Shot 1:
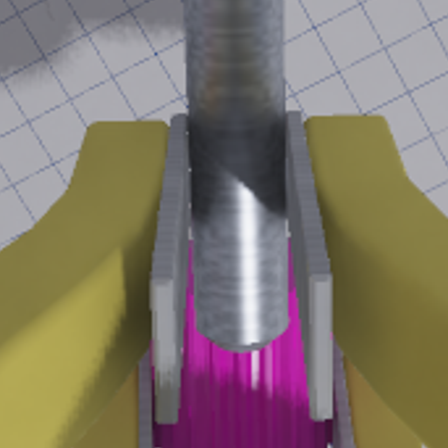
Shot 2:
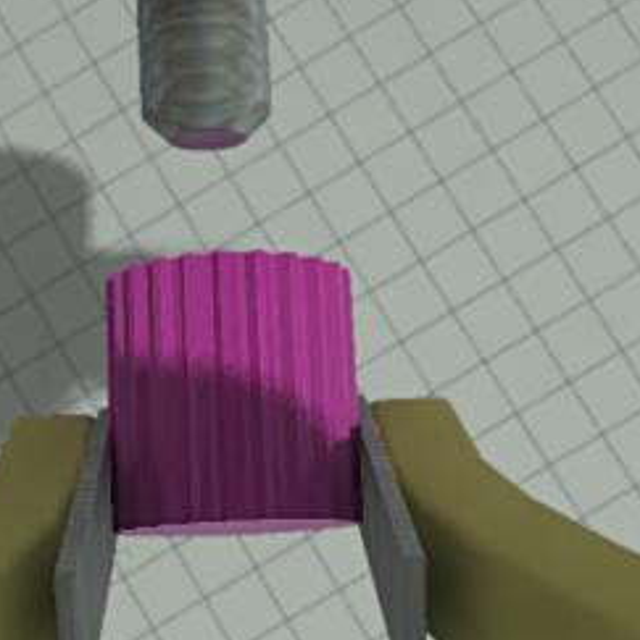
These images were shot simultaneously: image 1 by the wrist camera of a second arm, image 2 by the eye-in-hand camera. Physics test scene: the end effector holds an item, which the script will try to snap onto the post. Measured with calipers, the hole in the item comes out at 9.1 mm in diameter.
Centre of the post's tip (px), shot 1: (242, 339)
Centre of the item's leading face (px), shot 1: (239, 263)
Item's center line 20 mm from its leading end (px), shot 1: (243, 424)
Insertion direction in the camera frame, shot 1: [-0.03, -0.96, -0.29]
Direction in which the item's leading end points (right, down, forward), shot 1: [-0.02, -0.97, -0.24]
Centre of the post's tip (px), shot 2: (207, 140)
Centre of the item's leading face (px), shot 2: (228, 280)
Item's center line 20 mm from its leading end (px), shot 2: (238, 512)
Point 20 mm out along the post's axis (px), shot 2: (221, 436)
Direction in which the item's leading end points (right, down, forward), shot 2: [-0.04, -0.98, 0.17]
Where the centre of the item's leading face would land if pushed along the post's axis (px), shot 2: (226, 232)
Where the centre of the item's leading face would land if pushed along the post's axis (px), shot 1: (238, 227)
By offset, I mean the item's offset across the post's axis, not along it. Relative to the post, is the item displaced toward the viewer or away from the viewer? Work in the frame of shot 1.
Away from the viewer
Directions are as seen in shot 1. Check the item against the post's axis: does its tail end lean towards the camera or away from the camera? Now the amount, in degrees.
Towards, 3°
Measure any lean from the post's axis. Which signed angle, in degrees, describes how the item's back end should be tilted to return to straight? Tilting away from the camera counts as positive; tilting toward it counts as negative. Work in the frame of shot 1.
+3°
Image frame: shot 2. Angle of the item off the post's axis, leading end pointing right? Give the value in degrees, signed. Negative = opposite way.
0
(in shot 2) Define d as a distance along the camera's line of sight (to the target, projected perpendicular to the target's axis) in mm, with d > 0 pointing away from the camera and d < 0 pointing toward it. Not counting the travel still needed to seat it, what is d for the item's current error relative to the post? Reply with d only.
28
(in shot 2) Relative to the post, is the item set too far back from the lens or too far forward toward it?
Too far back from the lens, 28 mm.
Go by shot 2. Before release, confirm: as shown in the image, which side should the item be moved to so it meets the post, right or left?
Left
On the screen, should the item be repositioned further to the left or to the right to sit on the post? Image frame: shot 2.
It should be repositioned further to the left.
